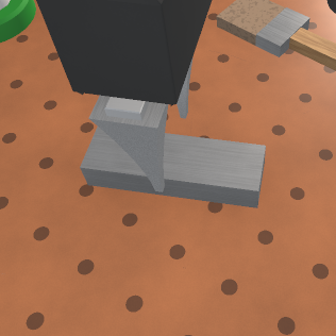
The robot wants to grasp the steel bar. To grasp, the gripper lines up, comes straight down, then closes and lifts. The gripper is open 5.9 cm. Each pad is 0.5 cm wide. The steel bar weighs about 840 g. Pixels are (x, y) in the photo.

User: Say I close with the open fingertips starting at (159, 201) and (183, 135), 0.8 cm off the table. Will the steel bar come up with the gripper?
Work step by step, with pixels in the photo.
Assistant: Way in: clear.
The fingers overlap it by 1.4 cm from their tips.
Width at the pads: 3.8 cm
Once gripped, the pads press on it head-on.
Weight: about 840 g
Center of mass: (176, 165), 0.3 cm horizontally from the middle of where it's gripped
The pads can hold that.
Answer: Yes
